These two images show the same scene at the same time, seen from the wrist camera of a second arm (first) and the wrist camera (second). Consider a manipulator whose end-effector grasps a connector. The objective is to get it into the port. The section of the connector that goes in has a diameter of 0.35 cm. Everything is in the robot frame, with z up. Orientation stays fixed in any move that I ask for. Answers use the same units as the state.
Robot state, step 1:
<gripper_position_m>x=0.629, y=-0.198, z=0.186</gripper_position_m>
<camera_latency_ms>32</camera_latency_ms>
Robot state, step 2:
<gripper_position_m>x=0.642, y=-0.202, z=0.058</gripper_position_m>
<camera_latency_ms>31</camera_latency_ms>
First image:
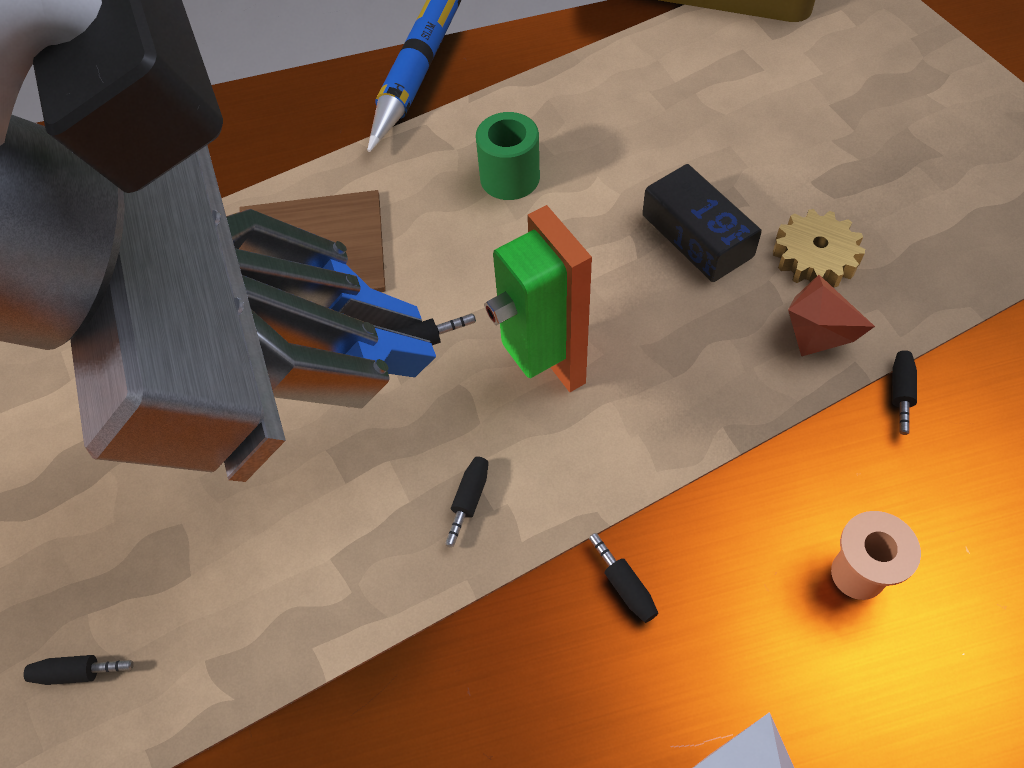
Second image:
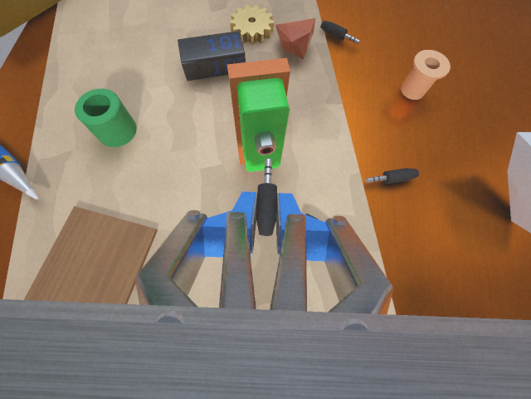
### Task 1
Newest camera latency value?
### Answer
31 ms
